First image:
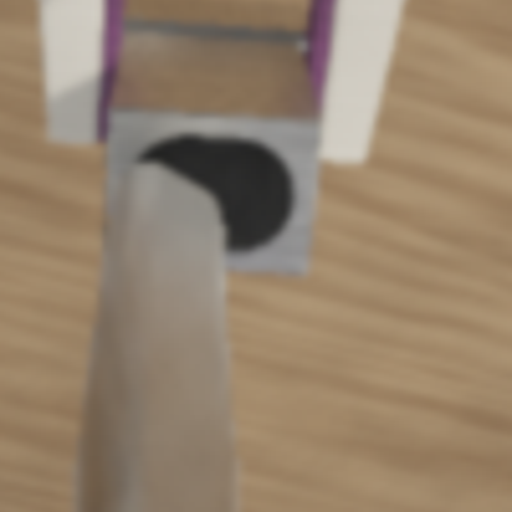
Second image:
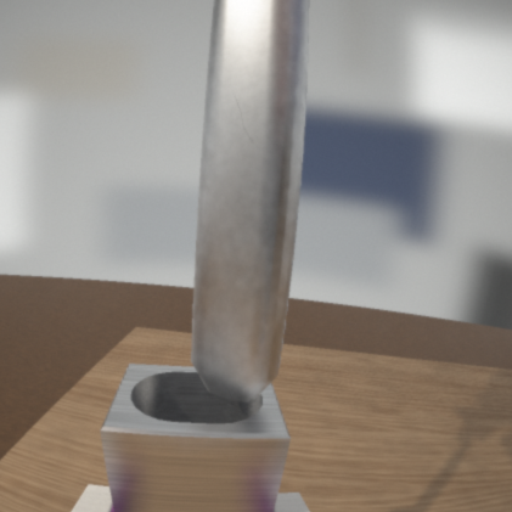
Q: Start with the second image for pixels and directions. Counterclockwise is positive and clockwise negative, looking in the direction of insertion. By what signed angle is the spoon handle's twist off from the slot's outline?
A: -28°
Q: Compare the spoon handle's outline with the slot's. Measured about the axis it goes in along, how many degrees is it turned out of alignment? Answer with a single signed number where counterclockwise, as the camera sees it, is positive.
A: -28 degrees
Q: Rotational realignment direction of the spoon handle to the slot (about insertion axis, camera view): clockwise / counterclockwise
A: counterclockwise
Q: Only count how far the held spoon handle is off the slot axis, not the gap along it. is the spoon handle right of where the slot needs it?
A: yes
